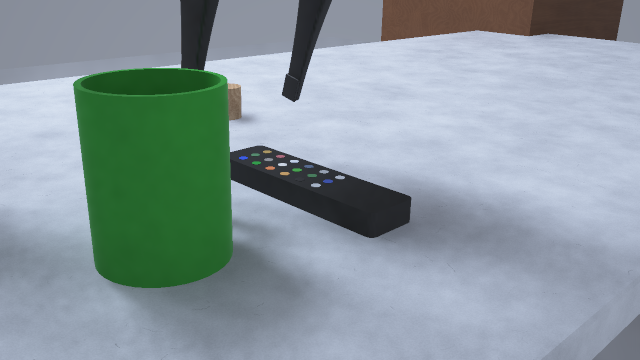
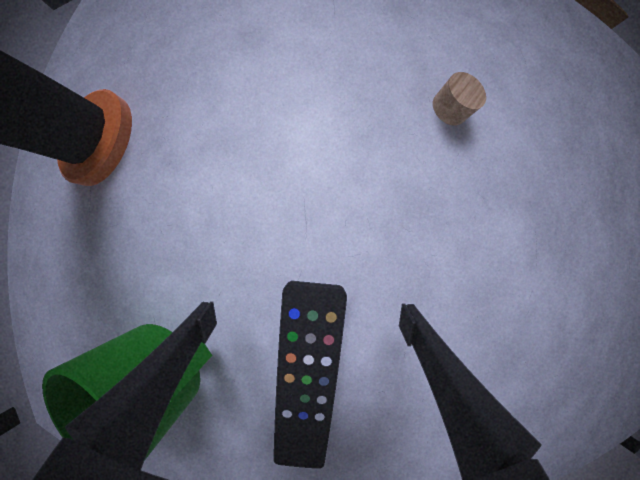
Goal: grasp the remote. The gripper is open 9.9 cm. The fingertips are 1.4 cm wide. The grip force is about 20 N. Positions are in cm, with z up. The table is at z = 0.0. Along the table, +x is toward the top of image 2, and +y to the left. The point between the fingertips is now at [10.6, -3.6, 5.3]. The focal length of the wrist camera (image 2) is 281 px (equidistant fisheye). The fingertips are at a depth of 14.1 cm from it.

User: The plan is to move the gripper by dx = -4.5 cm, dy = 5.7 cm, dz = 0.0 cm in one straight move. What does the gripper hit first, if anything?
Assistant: The mug

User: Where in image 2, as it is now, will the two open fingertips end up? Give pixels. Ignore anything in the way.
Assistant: [143, 371] and [294, 390]

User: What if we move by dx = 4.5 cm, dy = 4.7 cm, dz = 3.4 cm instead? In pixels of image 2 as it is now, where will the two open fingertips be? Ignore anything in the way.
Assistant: [104, 228] and [308, 226]

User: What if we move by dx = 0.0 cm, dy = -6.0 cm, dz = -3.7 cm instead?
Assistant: [325, 300] and [464, 295]

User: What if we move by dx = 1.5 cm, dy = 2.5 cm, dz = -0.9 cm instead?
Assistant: [181, 280] and [351, 285]
